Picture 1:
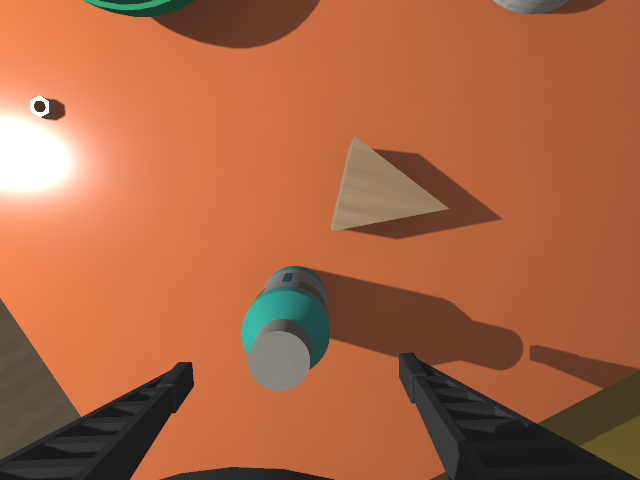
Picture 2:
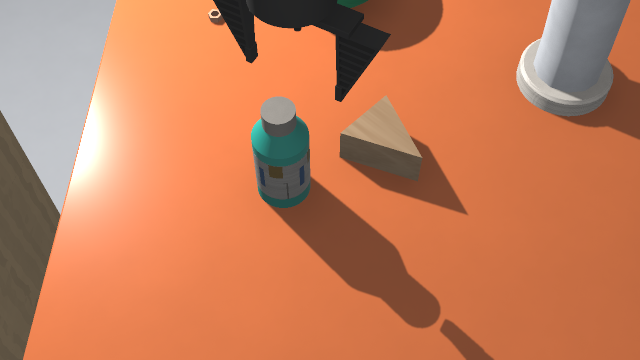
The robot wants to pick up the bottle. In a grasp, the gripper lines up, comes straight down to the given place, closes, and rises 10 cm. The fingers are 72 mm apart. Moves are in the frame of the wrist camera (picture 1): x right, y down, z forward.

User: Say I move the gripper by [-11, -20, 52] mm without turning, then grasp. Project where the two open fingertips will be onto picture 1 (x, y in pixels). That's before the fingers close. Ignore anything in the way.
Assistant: [209, 294] and [353, 288]

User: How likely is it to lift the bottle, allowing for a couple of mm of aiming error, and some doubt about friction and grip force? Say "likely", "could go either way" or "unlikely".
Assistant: unlikely

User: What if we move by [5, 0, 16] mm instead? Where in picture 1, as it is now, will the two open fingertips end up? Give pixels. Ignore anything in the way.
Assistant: [219, 359] and [401, 352]

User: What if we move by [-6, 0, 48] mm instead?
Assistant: [216, 337] and [363, 331]
